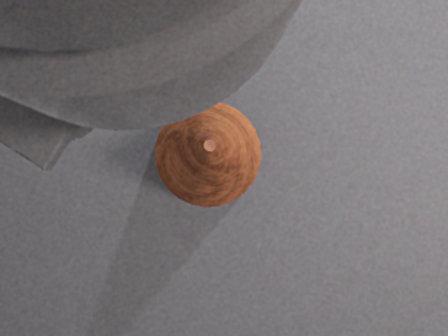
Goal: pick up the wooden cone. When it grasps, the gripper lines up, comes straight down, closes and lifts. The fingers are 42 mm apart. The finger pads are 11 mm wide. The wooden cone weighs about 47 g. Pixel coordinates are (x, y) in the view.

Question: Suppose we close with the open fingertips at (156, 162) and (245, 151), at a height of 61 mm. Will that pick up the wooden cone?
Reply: Yes
